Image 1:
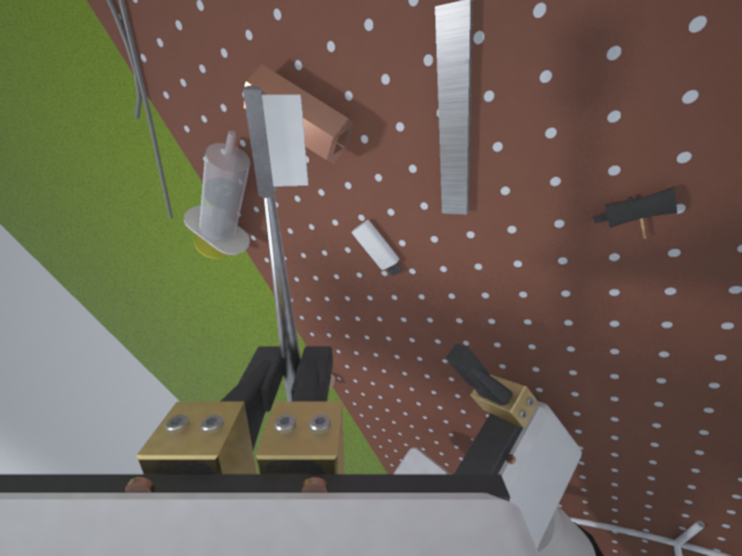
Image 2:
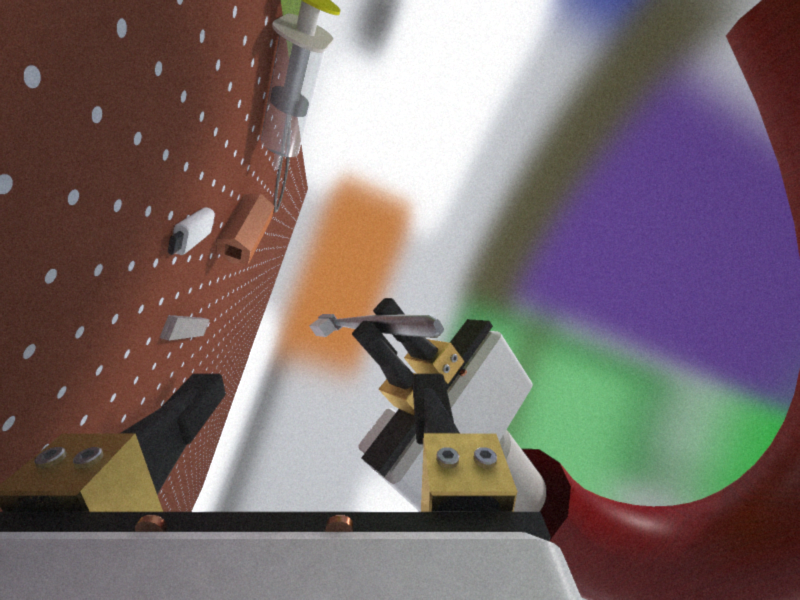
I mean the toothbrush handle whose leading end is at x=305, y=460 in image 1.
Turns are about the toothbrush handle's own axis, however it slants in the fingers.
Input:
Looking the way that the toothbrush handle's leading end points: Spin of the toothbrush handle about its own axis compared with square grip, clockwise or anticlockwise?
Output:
anticlockwise

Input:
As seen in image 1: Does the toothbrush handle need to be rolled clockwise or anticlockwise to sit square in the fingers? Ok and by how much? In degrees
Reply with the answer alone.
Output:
clockwise, 9 degrees

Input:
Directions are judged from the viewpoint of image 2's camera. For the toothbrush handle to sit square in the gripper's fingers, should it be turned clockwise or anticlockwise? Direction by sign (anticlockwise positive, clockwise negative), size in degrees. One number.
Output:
+9

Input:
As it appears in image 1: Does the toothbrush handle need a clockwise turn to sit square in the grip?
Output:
yes

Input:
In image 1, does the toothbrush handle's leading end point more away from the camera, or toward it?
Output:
away
